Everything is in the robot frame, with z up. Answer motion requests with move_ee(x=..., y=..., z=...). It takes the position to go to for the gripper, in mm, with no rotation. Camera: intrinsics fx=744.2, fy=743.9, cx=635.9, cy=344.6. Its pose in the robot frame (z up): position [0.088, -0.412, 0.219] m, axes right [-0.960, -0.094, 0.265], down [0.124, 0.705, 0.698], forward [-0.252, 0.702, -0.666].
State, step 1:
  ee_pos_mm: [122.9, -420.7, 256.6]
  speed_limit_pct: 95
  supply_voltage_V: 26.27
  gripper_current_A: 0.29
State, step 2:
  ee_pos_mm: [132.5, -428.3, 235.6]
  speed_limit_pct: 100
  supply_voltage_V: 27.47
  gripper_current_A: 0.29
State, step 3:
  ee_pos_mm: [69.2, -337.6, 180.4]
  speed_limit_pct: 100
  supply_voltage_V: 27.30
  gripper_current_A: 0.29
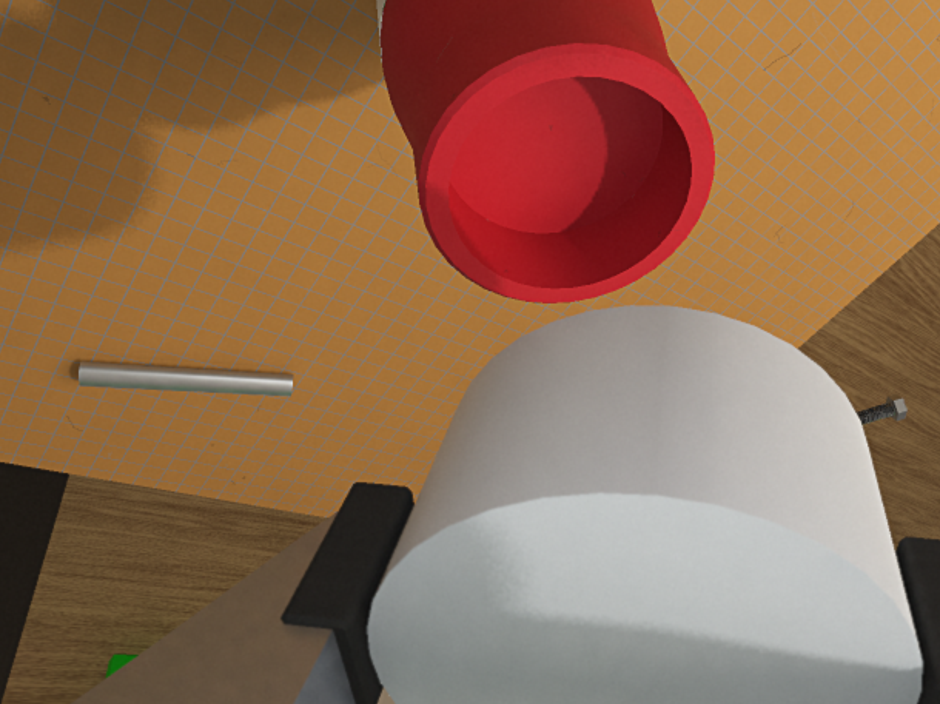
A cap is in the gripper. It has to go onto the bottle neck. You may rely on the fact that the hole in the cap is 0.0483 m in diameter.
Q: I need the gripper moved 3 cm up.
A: move_ee(x=69.2, y=-337.6, z=210.4)

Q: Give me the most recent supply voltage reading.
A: 27.30 V

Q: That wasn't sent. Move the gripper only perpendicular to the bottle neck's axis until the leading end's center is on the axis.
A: move_ee(x=70.0, y=-349.0, z=180.4)

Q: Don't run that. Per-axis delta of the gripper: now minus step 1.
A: [-53.7, 83.1, -76.2]
